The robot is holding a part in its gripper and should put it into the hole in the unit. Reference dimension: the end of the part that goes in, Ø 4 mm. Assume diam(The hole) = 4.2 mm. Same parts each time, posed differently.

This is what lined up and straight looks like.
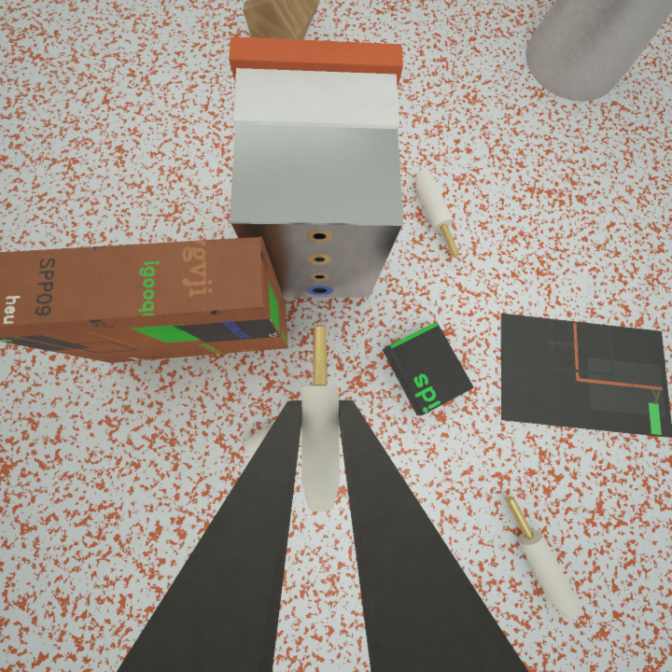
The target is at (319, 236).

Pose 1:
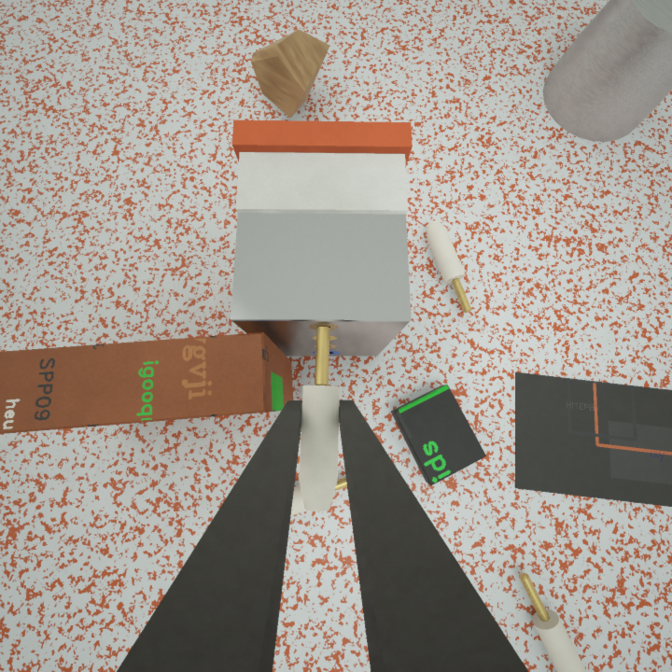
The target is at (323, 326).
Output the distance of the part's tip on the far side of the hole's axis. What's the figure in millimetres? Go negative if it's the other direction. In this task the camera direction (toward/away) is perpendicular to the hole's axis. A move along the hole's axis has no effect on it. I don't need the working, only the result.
-2
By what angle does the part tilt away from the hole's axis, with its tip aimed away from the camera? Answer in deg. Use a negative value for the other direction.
0
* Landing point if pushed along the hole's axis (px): (323, 325)

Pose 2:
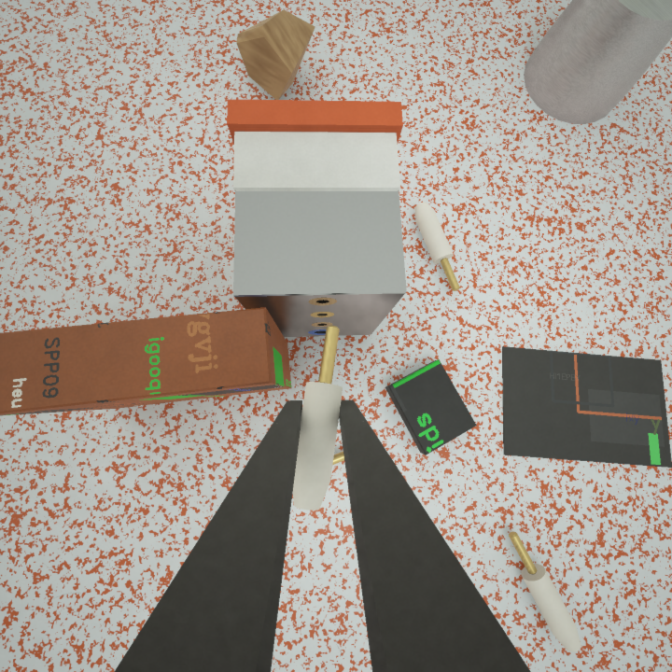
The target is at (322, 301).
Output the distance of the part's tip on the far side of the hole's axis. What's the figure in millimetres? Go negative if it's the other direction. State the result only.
-3
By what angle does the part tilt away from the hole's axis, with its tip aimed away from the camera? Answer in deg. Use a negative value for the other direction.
6
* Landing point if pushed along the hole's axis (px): (332, 298)

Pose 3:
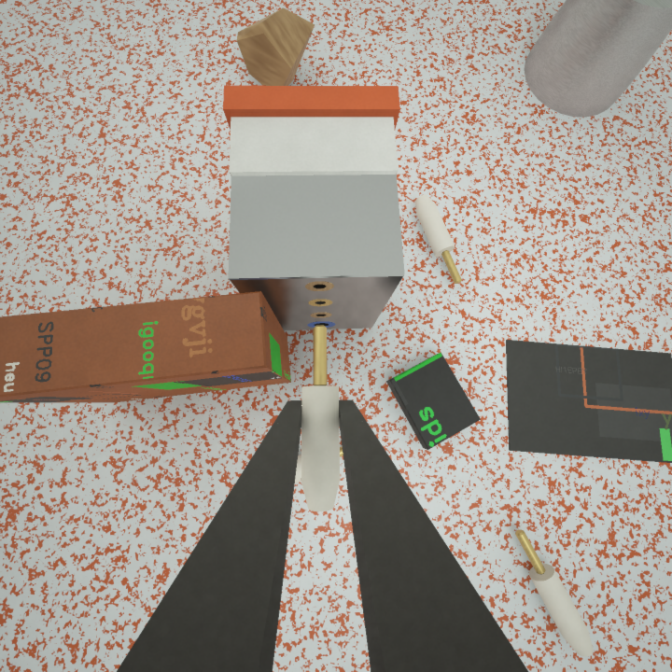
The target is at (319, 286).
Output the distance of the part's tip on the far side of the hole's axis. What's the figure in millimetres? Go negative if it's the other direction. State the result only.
-2
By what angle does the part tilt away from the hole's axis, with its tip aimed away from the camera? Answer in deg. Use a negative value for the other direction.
0
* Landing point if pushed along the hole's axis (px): (318, 284)

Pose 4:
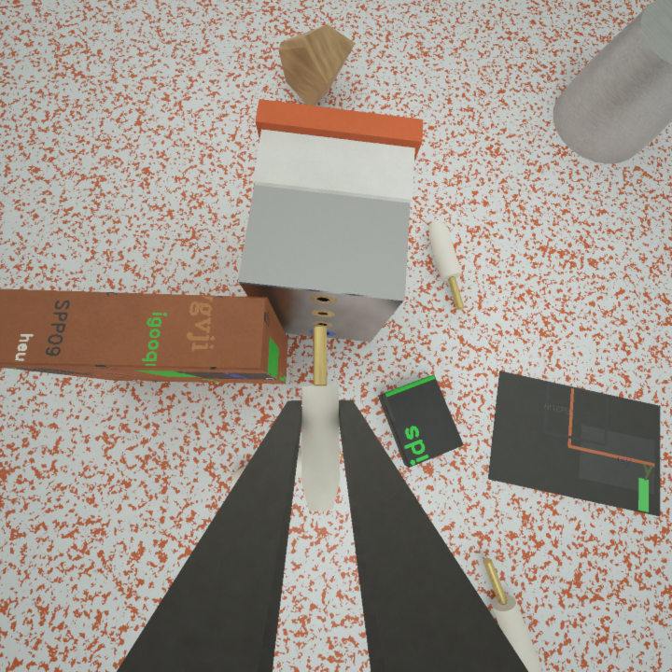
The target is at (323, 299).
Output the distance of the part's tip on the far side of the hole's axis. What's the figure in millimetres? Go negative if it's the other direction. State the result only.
-7
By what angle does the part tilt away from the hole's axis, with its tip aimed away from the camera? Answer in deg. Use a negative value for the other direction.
0
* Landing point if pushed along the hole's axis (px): (323, 292)

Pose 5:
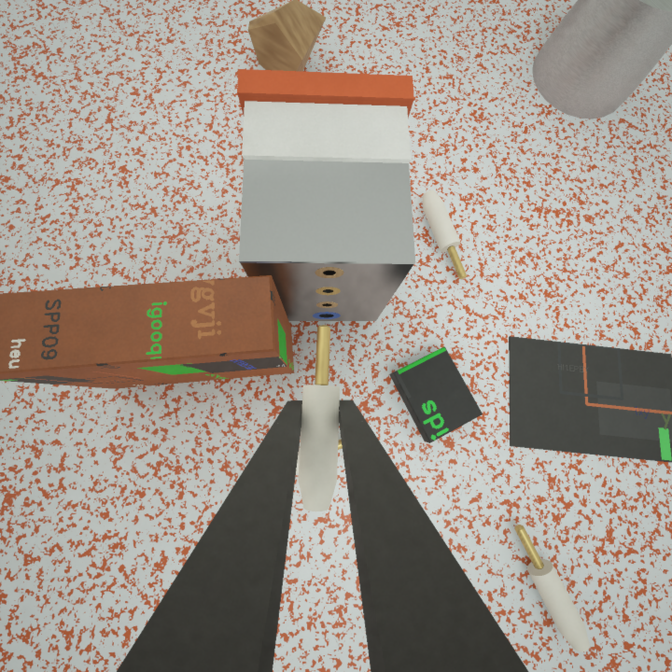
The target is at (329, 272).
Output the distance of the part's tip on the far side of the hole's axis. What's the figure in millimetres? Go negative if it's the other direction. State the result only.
0
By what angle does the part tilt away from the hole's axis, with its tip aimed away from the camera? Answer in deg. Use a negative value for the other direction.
1
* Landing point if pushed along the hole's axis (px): (323, 272)

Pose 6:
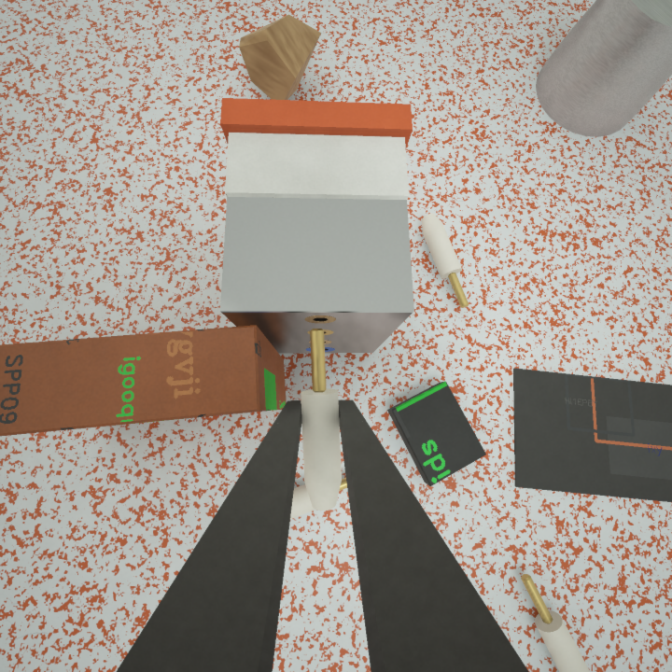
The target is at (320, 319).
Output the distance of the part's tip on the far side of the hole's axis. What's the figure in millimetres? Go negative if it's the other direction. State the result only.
0
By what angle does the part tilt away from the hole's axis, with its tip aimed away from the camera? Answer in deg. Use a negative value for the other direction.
-12
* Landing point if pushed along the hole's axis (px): (316, 319)

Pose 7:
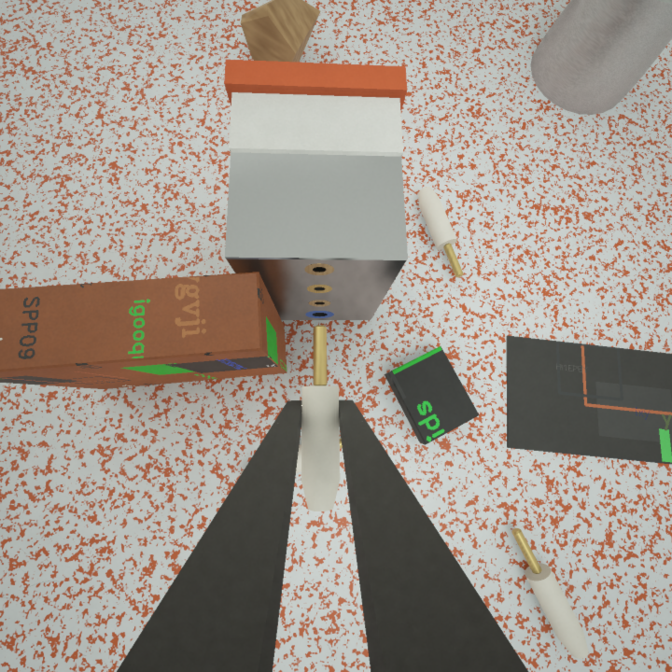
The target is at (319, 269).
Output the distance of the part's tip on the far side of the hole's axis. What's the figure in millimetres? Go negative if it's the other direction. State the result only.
3
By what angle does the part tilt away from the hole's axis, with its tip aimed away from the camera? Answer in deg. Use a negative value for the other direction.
0
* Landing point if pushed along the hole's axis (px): (319, 272)
